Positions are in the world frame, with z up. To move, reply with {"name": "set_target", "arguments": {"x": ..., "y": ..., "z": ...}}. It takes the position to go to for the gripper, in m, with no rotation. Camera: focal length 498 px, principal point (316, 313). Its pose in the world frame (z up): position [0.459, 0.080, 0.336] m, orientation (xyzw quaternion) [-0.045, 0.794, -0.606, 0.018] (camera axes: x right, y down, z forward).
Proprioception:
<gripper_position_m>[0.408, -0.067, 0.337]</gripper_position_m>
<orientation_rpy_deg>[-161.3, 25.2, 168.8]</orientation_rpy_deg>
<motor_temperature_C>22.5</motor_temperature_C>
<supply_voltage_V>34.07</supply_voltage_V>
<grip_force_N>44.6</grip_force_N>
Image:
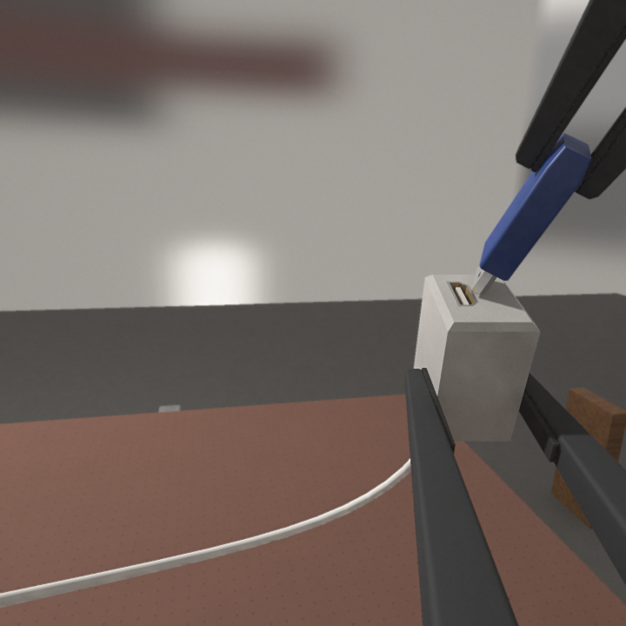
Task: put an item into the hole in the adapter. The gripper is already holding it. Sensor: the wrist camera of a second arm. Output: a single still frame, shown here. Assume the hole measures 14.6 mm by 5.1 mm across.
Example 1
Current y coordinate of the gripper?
-0.067
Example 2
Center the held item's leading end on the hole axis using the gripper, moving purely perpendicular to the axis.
{"name": "set_target", "arguments": {"x": 0.414, "y": -0.062, "z": 0.336}}
